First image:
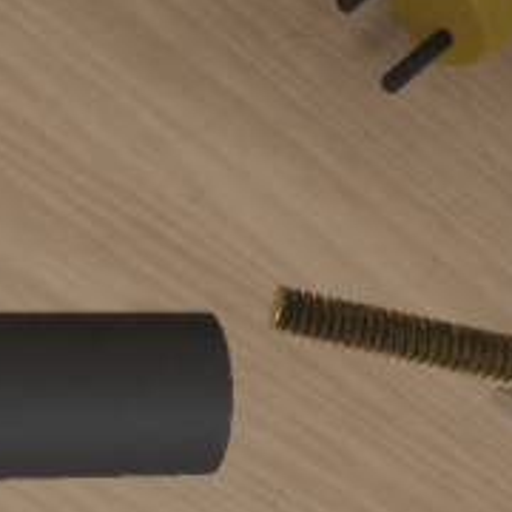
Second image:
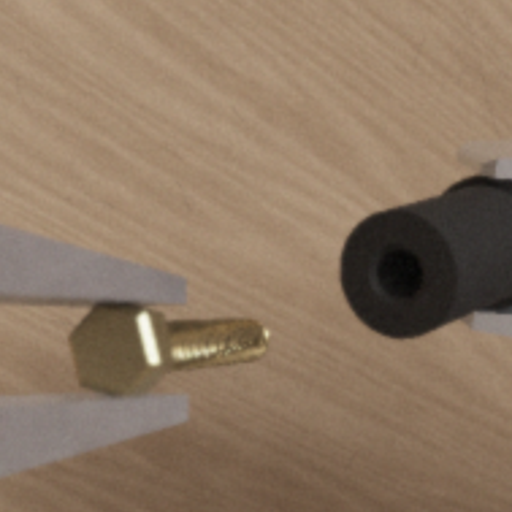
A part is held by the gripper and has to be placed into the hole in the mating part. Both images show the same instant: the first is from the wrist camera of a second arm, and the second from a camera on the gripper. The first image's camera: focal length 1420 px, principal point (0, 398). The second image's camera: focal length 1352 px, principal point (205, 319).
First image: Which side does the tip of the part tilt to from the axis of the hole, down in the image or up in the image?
up

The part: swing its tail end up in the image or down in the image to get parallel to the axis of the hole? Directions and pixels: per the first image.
up

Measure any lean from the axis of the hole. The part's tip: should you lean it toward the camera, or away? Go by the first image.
toward

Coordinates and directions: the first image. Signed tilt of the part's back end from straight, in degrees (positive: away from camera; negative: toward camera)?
-13°

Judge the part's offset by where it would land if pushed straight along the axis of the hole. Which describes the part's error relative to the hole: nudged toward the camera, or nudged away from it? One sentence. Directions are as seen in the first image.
It's nudged away from the camera.

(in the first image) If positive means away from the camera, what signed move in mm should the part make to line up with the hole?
-14.4 mm
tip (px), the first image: (273, 307)
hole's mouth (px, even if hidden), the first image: (206, 393)
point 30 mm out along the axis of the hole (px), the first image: (468, 389)
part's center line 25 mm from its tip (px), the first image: (483, 353)
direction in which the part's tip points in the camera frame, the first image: [-0.97, -0.22, 0.05]
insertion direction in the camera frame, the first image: [-0.99, 0.01, -0.16]
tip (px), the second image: (249, 340)
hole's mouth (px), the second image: (396, 275)
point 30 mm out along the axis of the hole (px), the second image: (276, 318)
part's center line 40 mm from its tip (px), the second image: (123, 349)
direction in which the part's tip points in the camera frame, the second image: [0.36, -0.01, 0.93]
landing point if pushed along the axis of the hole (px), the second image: (299, 321)
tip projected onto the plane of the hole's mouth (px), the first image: (168, 308)

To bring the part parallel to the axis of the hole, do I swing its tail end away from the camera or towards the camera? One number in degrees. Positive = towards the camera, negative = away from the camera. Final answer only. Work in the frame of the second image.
-17

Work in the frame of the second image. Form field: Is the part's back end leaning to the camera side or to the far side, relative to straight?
The back end leans 17° to the camera side.
